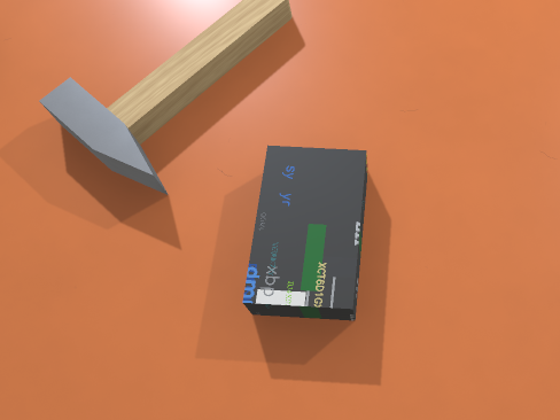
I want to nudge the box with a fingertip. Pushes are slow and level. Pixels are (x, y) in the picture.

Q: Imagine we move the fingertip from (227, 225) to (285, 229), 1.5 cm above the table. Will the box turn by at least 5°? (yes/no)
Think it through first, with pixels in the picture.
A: In the picture, it goes mostly right.
The center of mass is at (310, 231).
The push's line passes through the center of mass.
Pushing right, through the center of mass, slides it with almost no turn.
Answer: no
